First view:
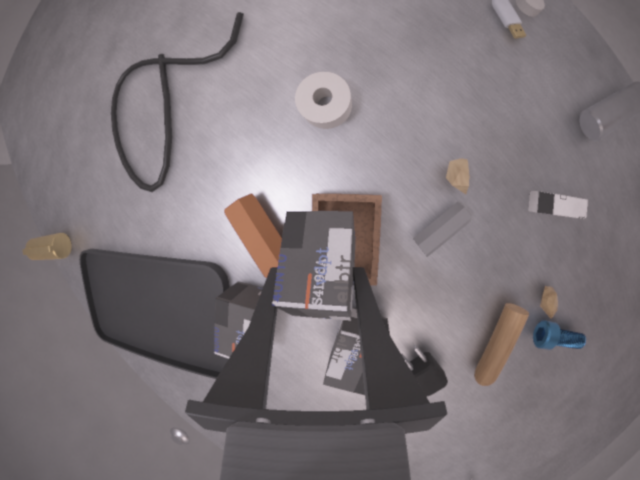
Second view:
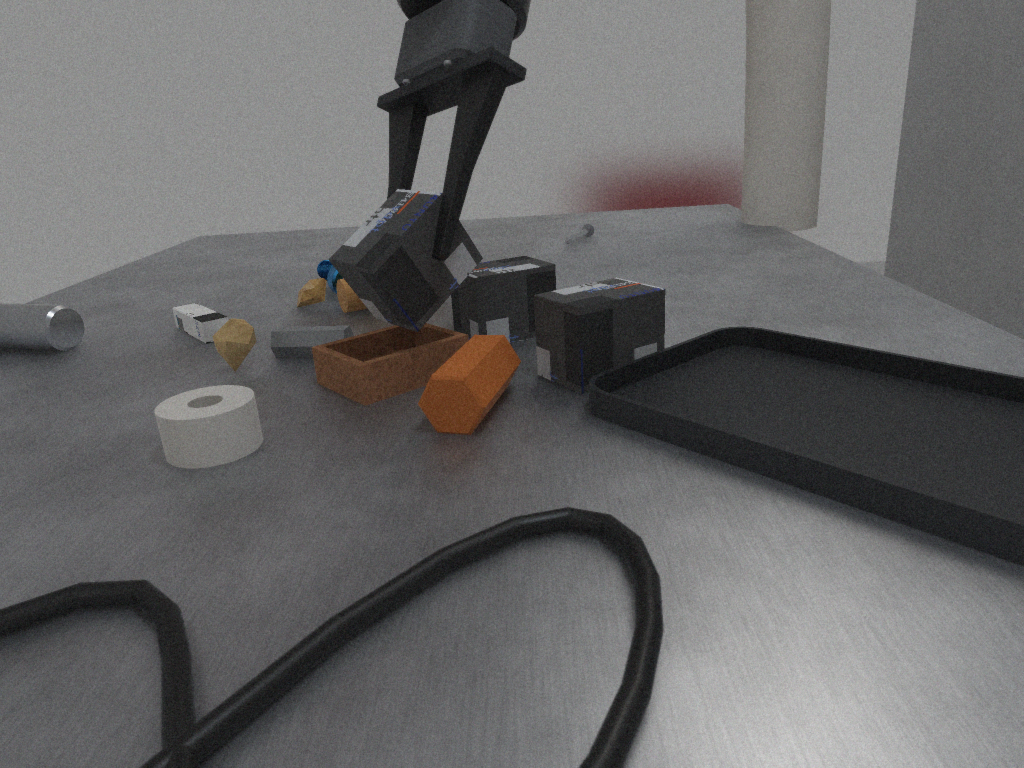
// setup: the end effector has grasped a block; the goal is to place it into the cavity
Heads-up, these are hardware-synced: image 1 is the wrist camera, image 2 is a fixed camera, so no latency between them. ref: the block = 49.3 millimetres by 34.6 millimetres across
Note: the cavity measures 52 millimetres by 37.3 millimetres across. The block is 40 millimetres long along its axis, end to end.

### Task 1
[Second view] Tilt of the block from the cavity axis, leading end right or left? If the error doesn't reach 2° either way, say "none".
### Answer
Right
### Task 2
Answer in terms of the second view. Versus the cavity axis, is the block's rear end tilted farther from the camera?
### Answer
No
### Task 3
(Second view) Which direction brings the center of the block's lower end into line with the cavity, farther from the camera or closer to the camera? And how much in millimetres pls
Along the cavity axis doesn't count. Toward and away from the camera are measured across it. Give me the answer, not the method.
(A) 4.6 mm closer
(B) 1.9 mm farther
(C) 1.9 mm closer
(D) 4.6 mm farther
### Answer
C
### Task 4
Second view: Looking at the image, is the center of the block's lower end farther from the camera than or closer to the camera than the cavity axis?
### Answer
Farther
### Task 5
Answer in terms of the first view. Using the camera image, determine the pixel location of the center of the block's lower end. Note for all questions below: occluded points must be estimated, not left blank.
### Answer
(325, 278)
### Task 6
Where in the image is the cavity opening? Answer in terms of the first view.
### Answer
(345, 240)
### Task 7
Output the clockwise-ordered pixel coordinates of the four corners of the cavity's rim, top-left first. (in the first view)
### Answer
(318, 200), (374, 202), (371, 279), (317, 276)
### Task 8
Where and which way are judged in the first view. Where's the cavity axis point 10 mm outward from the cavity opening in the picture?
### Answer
(344, 243)
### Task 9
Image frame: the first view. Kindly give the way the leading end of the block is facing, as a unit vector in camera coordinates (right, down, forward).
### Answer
[0.15, 0.38, 0.91]
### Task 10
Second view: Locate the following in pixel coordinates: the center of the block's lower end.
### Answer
(429, 289)
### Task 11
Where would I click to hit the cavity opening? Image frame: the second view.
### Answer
(390, 340)
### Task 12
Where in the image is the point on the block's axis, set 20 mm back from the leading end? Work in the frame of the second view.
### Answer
(407, 258)
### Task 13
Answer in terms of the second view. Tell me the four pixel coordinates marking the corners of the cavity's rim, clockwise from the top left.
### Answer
(324, 346), (413, 323), (455, 335), (363, 361)
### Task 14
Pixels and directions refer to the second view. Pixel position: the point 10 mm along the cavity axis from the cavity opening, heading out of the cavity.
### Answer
(387, 321)
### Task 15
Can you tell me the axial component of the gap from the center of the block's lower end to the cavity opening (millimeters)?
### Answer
23.0
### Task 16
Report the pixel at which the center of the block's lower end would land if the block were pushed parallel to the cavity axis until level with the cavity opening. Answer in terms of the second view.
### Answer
(434, 335)
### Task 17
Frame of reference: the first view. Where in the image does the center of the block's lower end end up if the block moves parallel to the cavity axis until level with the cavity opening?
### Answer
(329, 267)
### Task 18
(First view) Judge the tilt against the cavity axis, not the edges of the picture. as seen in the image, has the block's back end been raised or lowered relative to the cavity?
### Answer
it's been raised.
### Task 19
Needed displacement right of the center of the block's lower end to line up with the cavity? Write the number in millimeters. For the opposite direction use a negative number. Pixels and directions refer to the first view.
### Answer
10.2
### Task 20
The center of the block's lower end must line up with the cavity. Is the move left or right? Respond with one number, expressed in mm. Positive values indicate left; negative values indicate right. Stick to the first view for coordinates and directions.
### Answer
-10.2
